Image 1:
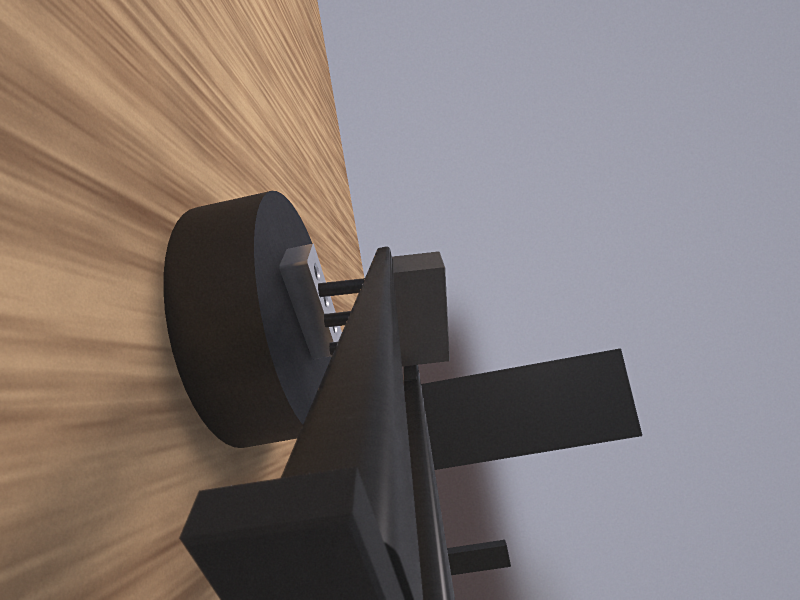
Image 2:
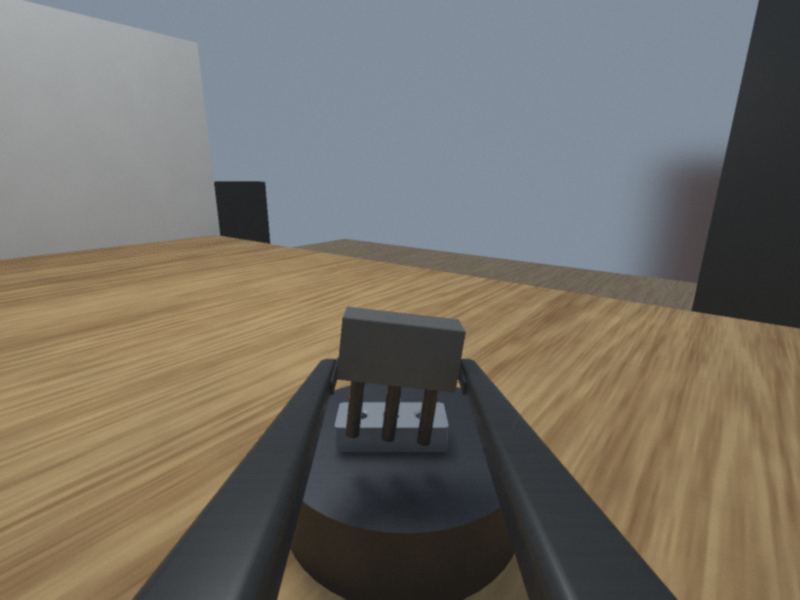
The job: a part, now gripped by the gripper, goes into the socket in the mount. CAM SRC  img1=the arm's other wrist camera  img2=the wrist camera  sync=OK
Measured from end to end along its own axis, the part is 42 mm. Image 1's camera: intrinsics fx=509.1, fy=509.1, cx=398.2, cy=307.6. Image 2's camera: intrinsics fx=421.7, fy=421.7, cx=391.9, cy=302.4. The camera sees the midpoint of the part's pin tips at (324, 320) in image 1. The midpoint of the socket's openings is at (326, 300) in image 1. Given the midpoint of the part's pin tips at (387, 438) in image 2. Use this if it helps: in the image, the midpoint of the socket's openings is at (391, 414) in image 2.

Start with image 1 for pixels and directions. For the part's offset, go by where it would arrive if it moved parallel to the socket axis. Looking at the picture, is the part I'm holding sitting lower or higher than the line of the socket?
lower
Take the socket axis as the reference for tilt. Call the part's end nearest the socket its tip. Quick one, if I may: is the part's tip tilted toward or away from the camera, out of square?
Toward
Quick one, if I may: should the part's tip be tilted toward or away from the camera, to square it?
Away
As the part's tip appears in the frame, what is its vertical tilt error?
Tip tilted up
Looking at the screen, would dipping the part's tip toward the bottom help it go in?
Yes
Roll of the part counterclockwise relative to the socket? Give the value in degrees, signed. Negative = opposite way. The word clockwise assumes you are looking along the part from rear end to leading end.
0
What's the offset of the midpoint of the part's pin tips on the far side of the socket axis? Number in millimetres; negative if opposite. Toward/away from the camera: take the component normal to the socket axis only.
-16.2
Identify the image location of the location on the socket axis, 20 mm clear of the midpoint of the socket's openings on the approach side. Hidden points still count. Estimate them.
(377, 290)
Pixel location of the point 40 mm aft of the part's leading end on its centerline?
(438, 307)
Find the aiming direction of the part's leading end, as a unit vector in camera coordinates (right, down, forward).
[-0.99, 0.11, -0.01]
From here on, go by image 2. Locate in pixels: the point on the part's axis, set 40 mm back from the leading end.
(402, 324)
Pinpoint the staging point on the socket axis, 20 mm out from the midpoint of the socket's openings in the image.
(391, 365)
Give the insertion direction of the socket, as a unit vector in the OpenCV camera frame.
[0.00, 0.96, 0.29]
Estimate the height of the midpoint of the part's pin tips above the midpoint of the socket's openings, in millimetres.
1.9 mm
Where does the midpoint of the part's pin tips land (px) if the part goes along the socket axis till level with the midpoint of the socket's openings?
(387, 443)
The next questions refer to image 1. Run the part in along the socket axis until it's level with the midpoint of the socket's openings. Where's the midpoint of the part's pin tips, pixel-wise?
(319, 321)
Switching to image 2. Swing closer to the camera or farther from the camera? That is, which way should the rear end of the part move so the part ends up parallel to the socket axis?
closer
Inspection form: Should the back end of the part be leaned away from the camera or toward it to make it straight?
The back end should be leaned 3° toward the camera.
